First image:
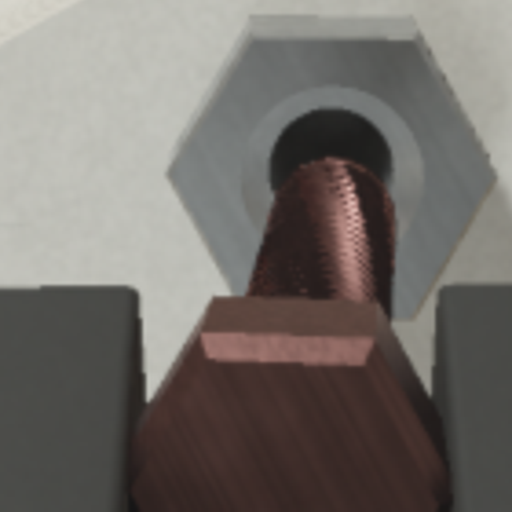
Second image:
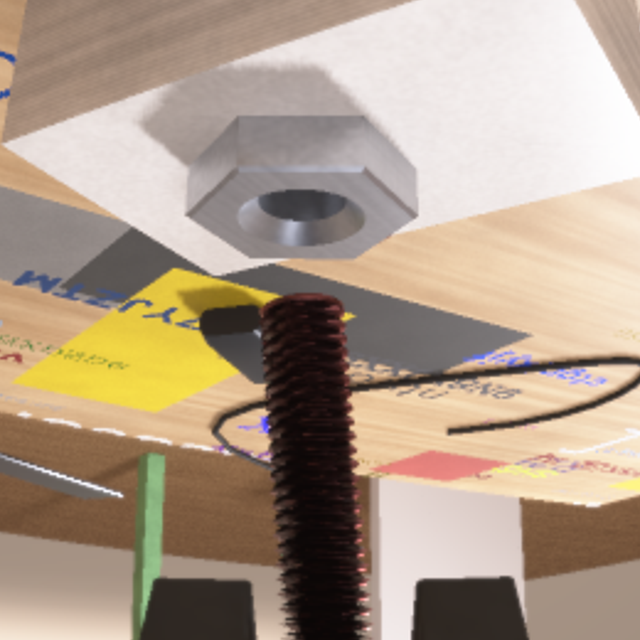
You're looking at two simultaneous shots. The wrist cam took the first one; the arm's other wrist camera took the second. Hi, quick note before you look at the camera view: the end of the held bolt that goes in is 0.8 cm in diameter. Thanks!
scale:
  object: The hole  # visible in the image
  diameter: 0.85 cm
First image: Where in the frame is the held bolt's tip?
(334, 220)

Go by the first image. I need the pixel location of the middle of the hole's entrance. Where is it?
(331, 177)

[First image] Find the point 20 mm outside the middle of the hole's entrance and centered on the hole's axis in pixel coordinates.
(340, 278)

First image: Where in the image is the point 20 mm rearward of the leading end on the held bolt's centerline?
(313, 331)

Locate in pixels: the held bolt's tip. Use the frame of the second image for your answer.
(301, 307)

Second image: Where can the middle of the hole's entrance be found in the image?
(301, 219)

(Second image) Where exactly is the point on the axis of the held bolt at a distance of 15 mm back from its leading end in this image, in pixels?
(314, 468)

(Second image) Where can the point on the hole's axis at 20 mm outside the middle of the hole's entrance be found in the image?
(299, 424)

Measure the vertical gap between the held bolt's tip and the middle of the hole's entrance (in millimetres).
9.0

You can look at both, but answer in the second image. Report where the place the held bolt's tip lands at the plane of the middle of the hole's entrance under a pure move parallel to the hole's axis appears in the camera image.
(302, 218)

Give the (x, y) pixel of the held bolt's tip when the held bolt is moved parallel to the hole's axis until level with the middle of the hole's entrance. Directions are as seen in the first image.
(330, 179)

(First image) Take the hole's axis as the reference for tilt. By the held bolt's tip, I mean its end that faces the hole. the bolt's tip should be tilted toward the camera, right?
yes

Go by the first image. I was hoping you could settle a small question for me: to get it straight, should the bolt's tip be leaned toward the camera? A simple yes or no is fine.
Yes

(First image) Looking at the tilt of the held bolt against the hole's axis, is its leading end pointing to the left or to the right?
right

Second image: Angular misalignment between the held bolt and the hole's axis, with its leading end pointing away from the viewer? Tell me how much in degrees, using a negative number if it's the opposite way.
-1
